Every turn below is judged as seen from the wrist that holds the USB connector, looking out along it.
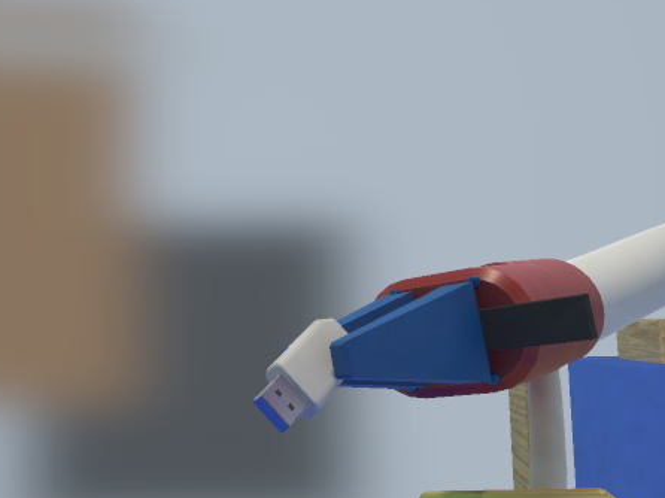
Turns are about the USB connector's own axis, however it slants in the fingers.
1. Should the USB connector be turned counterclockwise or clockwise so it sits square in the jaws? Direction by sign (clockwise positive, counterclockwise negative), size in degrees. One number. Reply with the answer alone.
-26.2
